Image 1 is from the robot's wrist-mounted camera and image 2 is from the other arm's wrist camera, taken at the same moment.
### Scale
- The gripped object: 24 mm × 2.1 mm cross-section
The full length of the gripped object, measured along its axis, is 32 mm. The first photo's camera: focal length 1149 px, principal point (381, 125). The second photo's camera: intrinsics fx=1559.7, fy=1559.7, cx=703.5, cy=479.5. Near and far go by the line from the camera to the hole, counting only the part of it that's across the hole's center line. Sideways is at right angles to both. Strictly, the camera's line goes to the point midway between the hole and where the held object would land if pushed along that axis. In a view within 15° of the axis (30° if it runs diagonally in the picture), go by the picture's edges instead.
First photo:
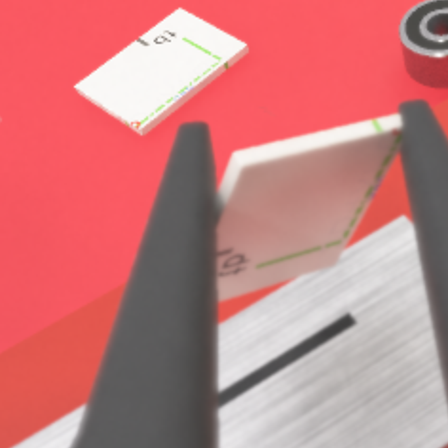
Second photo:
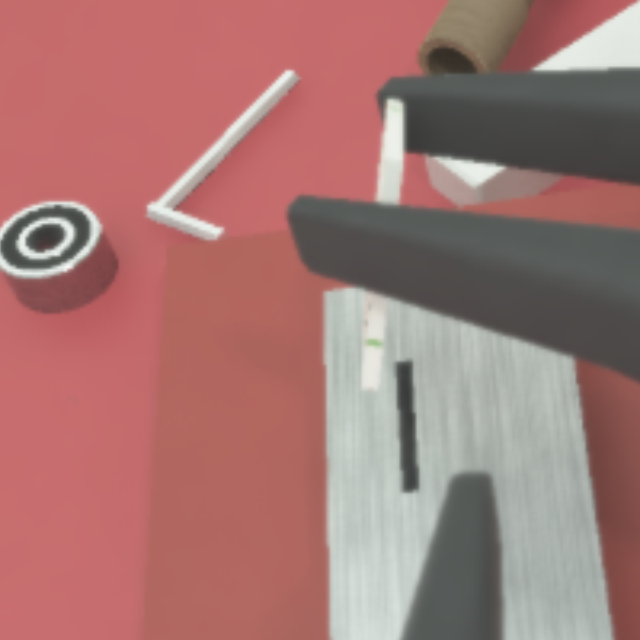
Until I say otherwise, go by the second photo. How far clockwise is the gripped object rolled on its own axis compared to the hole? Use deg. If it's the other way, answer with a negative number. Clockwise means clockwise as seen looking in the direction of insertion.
1
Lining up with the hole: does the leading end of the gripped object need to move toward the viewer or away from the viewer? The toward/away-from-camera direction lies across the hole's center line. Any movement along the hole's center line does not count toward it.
toward
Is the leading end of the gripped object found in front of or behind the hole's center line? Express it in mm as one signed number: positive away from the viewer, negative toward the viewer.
1.5
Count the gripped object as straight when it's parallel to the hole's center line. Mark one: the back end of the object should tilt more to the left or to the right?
left
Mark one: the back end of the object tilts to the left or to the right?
right
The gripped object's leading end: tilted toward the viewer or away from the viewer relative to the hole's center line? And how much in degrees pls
toward, 19°
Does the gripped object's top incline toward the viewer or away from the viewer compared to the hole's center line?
away
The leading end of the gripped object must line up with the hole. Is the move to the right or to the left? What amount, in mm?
right, 1.7 mm
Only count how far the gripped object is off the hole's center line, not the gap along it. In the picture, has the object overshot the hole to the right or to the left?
It has overshot to the left.
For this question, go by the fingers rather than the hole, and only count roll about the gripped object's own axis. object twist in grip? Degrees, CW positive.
-24°
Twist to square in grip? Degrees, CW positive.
+24°
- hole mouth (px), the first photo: (282, 361)
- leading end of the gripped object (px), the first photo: (257, 282)
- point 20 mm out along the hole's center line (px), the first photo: (250, 278)
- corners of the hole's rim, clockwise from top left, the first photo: (204, 400), (349, 311), (357, 323), (212, 413)
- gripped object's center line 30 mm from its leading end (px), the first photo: (323, 147)
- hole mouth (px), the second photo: (407, 424)
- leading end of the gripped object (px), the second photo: (370, 349)
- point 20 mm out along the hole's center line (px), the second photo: (378, 334)
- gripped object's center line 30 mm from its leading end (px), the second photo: (393, 140)
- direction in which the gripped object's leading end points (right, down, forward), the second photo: [-0.20, 0.85, 0.48]
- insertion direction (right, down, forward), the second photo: [0.04, 0.58, 0.81]
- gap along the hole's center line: 16.0 mm
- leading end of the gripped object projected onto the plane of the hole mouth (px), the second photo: (393, 420)
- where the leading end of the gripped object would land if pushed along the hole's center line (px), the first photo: (282, 348)
